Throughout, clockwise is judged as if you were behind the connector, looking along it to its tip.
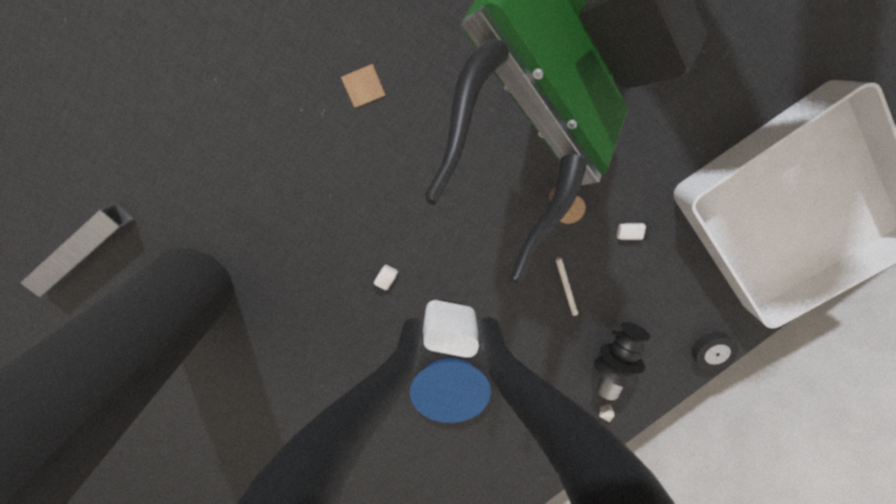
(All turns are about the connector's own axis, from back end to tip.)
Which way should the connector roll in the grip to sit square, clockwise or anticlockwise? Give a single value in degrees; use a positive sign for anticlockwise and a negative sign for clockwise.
13
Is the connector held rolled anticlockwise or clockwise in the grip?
Clockwise
